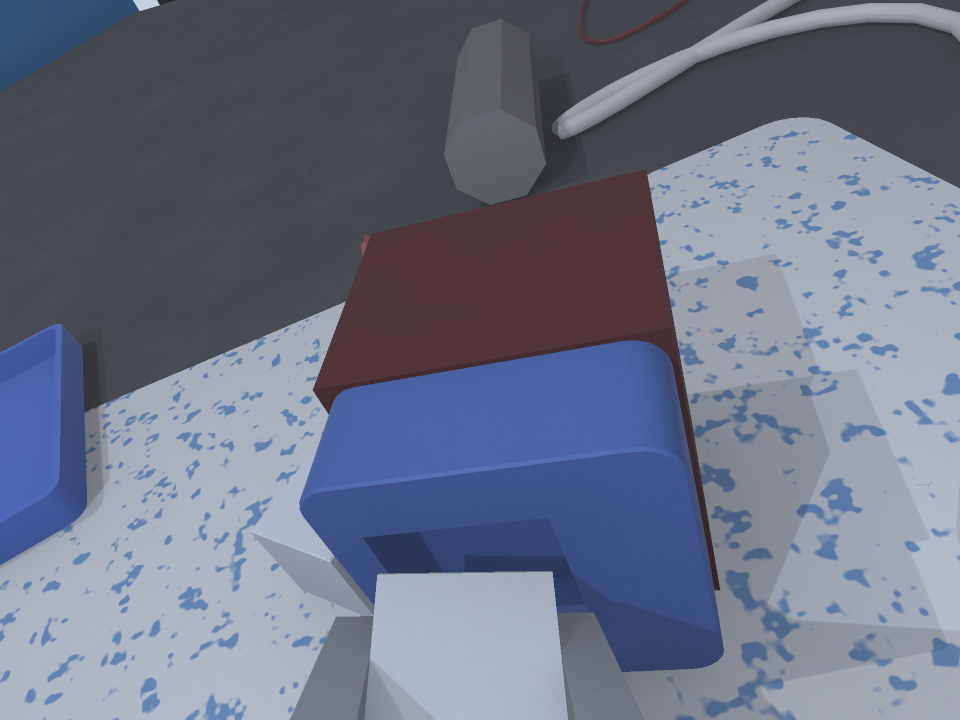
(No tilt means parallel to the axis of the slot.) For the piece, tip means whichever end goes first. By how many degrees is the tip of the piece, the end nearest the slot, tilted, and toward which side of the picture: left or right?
7° to the left

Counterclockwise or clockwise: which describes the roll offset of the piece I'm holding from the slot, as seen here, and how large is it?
Clockwise, 19°.

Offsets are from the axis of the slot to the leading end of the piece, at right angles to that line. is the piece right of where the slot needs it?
no

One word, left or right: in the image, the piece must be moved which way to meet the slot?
right

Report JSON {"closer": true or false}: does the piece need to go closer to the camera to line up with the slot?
{"closer": true}
